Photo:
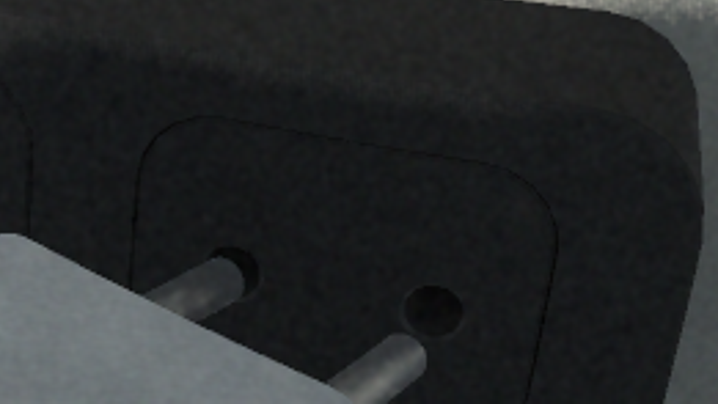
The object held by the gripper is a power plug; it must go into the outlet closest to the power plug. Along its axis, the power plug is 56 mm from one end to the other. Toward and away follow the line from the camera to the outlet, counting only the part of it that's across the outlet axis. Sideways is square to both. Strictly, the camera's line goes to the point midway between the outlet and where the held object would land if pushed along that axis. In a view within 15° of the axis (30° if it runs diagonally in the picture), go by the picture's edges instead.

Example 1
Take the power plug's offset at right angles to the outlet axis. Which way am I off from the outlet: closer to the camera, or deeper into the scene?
Closer to the camera.

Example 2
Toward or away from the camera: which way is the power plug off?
Toward the camera

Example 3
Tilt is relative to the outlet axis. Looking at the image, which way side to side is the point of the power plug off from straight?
Right

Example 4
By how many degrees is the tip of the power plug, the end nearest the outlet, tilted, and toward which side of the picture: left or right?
19° to the right

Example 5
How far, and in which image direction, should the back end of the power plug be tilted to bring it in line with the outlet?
19° to the right
